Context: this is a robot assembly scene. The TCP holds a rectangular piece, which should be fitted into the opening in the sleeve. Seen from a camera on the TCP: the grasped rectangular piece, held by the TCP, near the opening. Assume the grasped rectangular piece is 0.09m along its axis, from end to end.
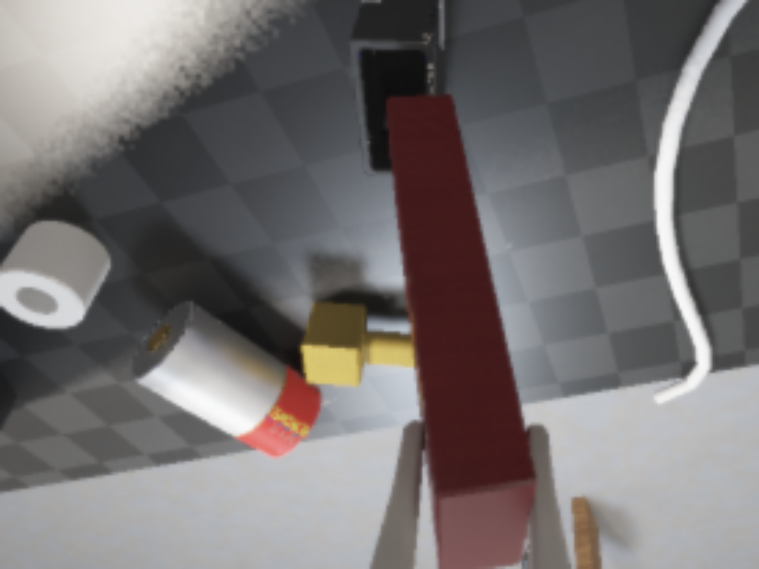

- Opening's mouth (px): (396, 115)
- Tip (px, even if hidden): (422, 154)
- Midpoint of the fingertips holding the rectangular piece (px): (476, 429)
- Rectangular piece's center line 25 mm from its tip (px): (434, 231)
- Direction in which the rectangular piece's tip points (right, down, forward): [-0.18, -0.78, 0.60]
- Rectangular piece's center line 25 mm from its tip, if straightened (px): (412, 225)
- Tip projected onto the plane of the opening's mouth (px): (426, 126)
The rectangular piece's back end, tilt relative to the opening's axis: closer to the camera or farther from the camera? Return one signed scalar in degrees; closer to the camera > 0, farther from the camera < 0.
-2
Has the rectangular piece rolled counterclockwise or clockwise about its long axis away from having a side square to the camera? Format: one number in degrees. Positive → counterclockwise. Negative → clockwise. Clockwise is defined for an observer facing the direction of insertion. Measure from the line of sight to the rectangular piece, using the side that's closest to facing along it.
-5
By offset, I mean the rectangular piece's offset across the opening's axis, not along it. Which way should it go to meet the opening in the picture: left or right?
Left
